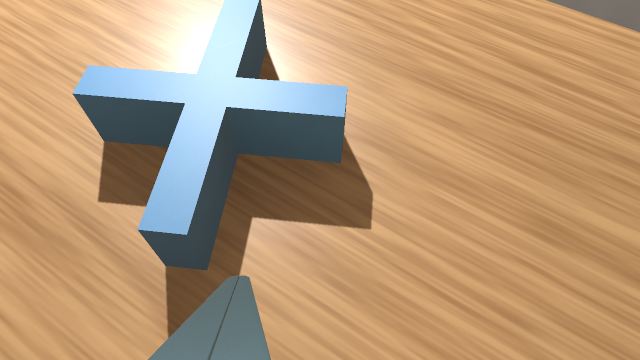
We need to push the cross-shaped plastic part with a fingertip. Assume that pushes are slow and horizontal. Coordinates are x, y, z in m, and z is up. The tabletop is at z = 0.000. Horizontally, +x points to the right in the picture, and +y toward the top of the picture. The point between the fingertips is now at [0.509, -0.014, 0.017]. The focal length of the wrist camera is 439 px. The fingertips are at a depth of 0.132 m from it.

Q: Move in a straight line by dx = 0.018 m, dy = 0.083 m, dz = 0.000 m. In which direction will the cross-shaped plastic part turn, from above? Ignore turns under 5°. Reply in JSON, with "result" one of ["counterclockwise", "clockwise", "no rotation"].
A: {"result": "counterclockwise"}

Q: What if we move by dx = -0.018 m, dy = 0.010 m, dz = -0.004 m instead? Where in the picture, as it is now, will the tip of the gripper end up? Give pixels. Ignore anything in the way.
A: [187, 256]

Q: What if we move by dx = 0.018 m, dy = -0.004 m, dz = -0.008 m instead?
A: [300, 302]
